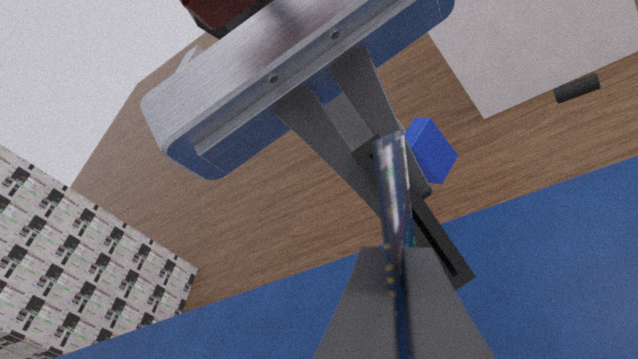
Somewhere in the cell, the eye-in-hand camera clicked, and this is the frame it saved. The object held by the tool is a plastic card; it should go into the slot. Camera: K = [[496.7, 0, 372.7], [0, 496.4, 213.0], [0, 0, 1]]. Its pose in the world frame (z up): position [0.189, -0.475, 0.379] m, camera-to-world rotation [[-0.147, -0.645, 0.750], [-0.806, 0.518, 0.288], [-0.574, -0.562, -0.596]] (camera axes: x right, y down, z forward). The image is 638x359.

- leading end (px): (410, 207)
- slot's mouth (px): (414, 215)
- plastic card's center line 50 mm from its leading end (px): (402, 244)
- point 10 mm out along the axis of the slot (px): (416, 218)
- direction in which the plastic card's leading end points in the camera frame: [0.11, -0.19, 0.98]
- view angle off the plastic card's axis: 10.6 deg
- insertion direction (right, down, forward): [0.00, -0.10, 0.99]
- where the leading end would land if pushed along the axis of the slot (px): (407, 204)
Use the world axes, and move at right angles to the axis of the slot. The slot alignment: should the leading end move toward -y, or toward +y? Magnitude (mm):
+y, 0.2 mm
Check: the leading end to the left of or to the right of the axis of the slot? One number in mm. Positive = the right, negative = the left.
-2.5
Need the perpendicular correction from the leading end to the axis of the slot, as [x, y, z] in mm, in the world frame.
[-2.6, 0.2, -3.9]
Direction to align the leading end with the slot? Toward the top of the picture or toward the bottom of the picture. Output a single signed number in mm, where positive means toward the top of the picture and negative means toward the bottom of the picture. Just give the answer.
-3.9
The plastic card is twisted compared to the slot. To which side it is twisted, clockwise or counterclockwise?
Clockwise
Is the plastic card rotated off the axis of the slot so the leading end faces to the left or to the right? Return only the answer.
right
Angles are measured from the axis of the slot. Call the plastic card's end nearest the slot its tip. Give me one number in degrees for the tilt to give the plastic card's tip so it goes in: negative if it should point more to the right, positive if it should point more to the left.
+6.1°
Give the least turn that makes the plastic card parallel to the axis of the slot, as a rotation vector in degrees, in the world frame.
[4, 1, 7]
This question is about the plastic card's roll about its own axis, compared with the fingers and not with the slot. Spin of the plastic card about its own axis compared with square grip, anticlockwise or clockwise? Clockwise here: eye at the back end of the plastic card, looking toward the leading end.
anticlockwise
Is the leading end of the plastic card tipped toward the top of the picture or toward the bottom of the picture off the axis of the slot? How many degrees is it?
up, 5.3 deg
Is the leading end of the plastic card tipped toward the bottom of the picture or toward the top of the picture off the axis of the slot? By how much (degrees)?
up, 5.3 deg
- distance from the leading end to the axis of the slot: 4.7 mm
